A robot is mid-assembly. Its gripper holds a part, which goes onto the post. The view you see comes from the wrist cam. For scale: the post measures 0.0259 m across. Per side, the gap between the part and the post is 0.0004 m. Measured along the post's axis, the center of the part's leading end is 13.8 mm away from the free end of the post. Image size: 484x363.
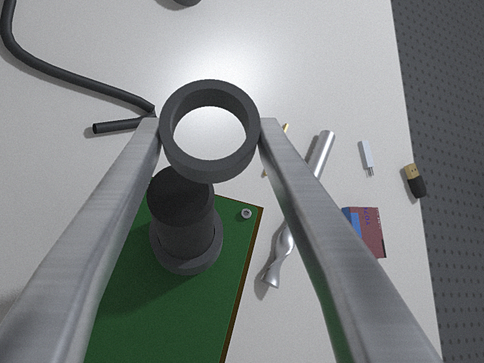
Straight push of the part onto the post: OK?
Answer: Not yet. Tilt the part's back end 7° further from the camera, pivoting on its leading end. Shift the part 12 mm to the left and 14 mm nearer to the camera. Then slide it straight on.

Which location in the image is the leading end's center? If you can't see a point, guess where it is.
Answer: x=209, y=139

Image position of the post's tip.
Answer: x=180, y=192

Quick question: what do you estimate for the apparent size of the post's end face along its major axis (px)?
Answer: 58 px

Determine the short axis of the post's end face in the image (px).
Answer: 53 px

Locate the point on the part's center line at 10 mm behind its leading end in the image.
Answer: x=209, y=127

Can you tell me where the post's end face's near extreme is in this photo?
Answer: x=181, y=219

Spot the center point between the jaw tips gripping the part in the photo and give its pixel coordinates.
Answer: x=209, y=129

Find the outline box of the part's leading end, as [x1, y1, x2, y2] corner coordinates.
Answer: [162, 97, 256, 184]

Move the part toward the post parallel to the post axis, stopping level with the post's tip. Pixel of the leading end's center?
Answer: x=209, y=156

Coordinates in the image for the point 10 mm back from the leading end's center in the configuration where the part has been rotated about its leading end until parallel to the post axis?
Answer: x=209, y=124
